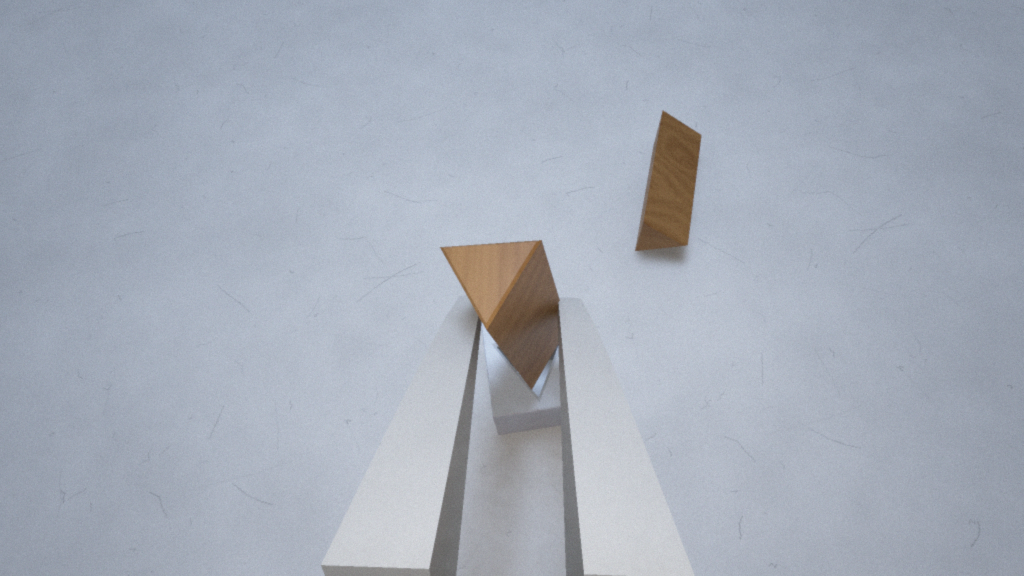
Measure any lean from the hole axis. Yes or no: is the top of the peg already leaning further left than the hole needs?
yes
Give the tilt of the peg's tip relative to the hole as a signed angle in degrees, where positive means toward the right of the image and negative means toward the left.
+8°
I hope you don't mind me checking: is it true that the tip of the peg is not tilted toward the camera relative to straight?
Yes
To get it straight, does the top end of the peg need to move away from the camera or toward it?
Away
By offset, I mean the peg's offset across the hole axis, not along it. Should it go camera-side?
No.
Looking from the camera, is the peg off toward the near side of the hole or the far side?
Near side
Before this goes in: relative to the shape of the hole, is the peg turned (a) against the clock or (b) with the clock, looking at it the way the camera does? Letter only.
b
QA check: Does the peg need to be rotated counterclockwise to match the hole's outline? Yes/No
Yes
